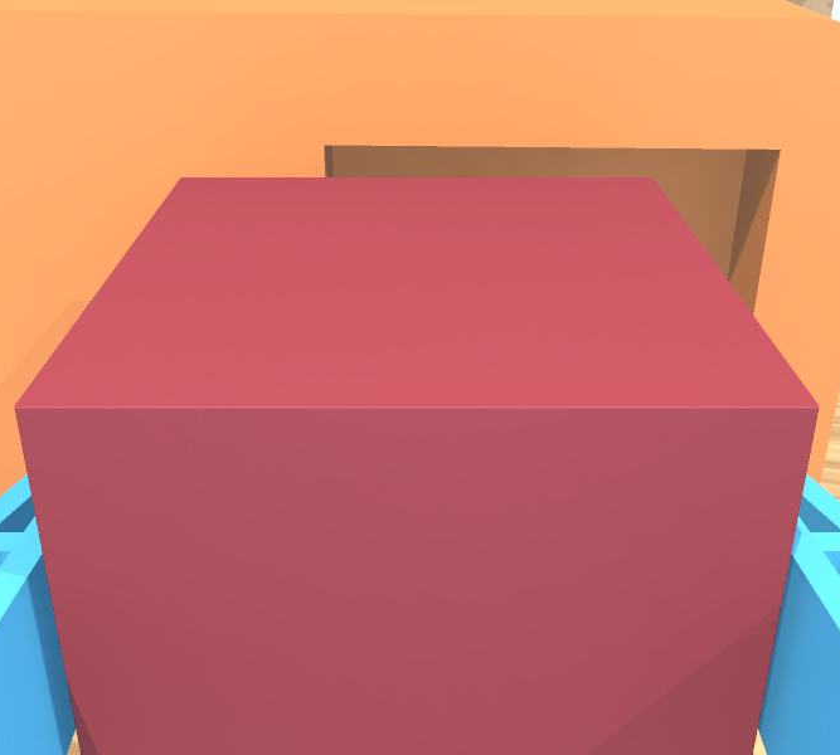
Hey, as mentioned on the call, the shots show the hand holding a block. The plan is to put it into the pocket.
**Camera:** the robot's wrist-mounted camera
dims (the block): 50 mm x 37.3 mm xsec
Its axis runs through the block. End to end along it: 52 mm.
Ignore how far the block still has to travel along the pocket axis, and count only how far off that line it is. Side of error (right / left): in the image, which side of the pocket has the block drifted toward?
Left
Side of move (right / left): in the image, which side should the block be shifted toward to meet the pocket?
Right
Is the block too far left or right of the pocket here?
left
